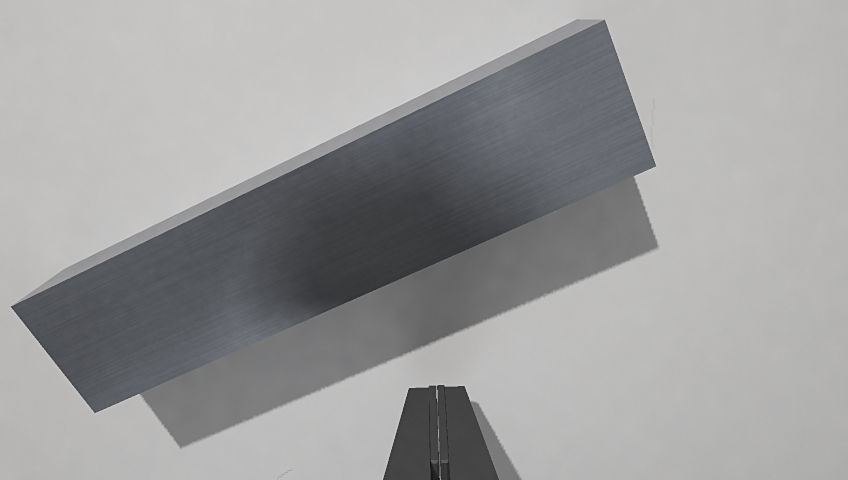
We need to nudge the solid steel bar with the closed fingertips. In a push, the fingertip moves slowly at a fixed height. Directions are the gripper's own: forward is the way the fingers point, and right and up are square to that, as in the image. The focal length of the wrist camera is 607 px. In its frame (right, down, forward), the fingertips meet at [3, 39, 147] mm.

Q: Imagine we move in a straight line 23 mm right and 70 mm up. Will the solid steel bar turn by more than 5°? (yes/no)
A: yes

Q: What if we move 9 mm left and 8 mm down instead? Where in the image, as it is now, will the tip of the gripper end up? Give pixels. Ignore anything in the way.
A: [401, 429]
